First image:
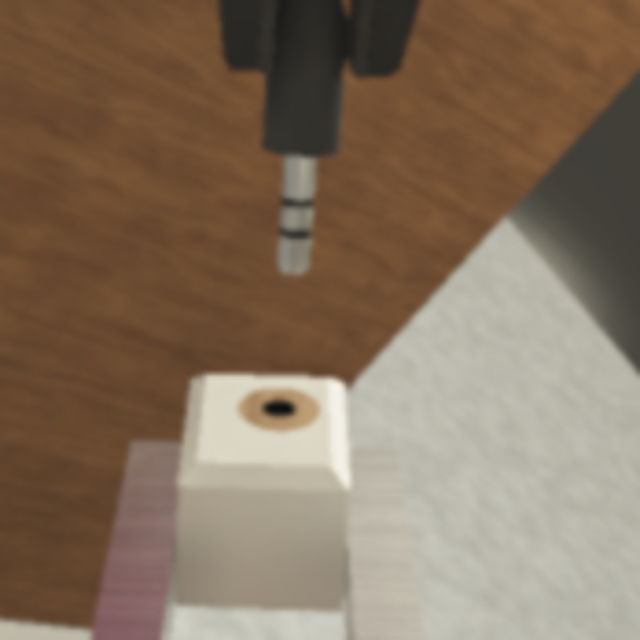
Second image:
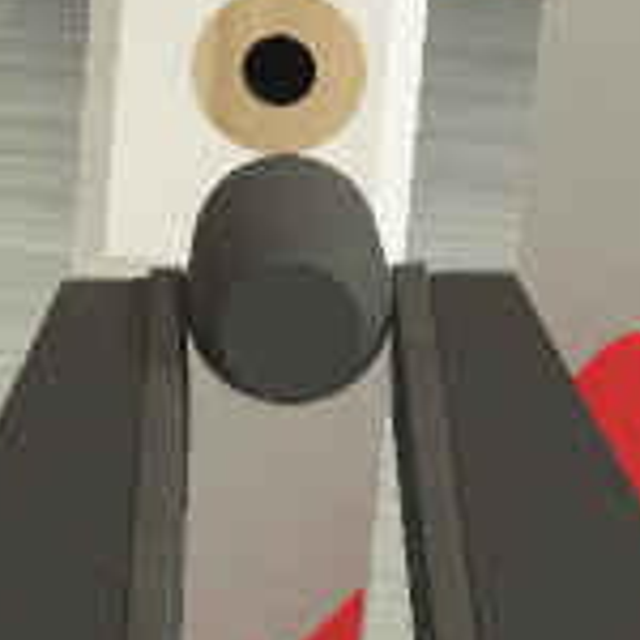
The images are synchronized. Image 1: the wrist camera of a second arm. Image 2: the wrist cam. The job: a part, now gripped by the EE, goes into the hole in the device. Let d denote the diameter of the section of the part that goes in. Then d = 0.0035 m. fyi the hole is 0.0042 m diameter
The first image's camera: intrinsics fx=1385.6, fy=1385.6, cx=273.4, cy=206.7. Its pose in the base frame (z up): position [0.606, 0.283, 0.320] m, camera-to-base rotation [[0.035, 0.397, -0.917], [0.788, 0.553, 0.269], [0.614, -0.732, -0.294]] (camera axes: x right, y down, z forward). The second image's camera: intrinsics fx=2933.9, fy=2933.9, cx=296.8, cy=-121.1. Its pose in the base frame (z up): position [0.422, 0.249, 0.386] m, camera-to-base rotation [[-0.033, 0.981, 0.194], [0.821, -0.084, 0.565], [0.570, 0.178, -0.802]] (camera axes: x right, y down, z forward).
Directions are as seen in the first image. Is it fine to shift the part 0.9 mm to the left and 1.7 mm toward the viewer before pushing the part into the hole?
No. That move goes the wrong way. Swing the part's back end 9.3 degrees toward the viewer, pivoting on its tip. Shift the part 0.9 mm to the left and 1.7 mm away from the viewer. Then push it straight in.
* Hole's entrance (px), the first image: (279, 408)
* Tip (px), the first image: (292, 271)
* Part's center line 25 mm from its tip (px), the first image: (306, 49)
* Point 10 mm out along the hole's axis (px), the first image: (282, 334)
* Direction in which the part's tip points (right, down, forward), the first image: [-0.06, 0.97, 0.24]
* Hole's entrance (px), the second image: (279, 70)
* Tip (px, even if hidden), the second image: (283, 202)
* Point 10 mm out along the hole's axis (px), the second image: (273, 119)
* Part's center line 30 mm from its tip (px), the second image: (289, 311)
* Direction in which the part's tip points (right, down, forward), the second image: [-0.01, -0.03, 1.00]
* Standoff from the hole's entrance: 19.1 mm
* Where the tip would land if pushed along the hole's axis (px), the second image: (292, 101)
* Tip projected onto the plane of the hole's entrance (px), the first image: (286, 416)
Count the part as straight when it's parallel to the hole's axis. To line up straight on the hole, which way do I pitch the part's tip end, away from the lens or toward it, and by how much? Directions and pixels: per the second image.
Toward the lens, 9.3°
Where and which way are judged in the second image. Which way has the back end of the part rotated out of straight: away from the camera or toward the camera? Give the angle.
Toward the camera, 9.3°
